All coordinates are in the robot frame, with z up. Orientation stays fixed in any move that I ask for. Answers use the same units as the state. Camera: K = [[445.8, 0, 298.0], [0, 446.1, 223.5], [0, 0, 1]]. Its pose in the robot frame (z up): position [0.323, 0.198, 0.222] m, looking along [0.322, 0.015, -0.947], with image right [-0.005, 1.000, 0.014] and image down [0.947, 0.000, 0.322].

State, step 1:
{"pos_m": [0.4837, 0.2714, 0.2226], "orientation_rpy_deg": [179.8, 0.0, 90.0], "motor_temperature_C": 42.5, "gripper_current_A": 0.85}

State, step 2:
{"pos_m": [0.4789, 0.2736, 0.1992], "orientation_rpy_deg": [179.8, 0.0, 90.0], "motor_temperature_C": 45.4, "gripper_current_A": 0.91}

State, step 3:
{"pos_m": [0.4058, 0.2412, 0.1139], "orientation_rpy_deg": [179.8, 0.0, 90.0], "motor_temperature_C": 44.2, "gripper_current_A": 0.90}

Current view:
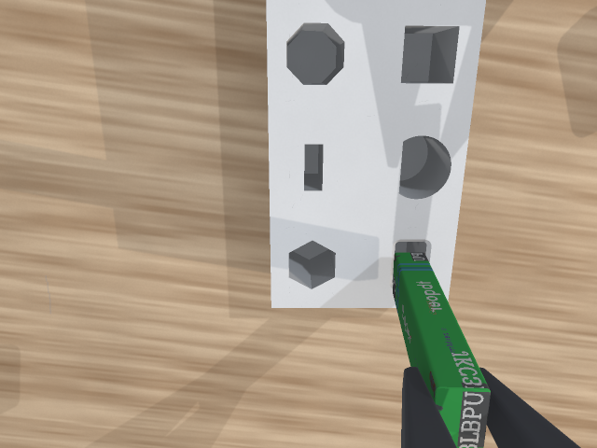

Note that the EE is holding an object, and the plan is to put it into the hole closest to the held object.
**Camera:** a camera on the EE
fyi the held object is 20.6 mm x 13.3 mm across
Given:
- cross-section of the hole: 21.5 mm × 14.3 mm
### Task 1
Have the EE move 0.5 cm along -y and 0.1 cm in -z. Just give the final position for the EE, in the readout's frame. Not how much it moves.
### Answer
[0.4058, 0.2362, 0.1129]

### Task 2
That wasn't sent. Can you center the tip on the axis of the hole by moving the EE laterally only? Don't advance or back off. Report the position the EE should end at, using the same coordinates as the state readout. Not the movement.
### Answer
[0.4051, 0.2437, 0.1139]

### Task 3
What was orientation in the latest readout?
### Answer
[179.8, 0.0, 90.0]
